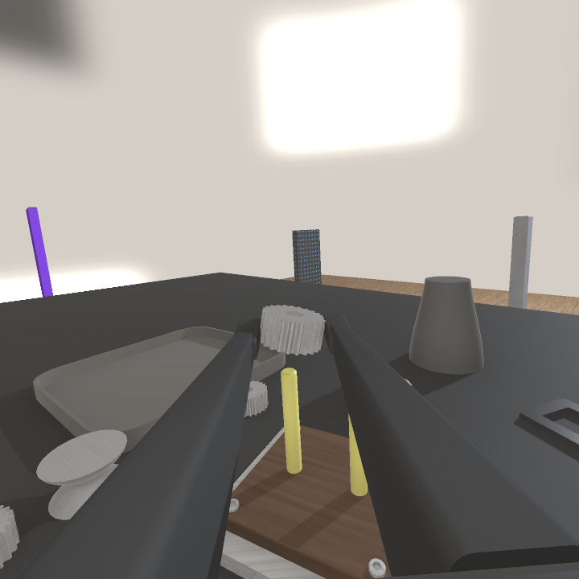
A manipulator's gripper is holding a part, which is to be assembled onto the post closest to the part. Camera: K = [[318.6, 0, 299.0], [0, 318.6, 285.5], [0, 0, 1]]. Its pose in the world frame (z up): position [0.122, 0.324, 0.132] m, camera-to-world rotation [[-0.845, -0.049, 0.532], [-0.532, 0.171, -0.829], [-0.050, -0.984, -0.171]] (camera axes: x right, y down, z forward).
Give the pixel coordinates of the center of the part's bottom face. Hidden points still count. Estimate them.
(289, 342)
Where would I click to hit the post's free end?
(288, 370)
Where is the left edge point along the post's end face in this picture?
(282, 371)
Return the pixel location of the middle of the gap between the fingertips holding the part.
(292, 324)
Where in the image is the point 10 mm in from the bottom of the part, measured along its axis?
(293, 321)
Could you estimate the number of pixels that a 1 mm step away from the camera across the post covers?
0.9
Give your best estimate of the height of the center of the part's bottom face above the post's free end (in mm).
14 mm
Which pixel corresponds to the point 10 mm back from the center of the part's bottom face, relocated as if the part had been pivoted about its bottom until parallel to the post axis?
(288, 321)
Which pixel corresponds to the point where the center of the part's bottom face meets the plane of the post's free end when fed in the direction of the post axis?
(291, 371)
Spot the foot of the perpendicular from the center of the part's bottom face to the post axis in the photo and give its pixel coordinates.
(286, 341)
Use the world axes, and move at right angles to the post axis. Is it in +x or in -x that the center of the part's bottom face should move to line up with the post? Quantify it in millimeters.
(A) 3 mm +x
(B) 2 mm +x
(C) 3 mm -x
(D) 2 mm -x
B
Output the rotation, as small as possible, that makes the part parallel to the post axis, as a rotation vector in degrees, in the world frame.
[-6, 11, 0]
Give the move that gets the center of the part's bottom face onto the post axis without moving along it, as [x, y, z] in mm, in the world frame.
[1.5, 0.1, 0.0]
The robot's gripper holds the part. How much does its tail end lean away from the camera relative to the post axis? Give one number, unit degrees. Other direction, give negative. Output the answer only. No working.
-1
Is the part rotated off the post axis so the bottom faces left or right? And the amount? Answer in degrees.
left, 12 deg
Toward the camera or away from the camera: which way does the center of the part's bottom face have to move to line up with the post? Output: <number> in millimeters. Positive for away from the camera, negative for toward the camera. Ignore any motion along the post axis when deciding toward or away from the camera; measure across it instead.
1
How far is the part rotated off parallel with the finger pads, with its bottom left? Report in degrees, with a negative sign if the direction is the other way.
12
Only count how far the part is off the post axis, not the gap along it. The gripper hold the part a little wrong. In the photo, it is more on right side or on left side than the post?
Right side
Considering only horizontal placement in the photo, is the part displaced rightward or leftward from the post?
It's displaced rightward.
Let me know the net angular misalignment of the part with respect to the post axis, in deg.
12 deg
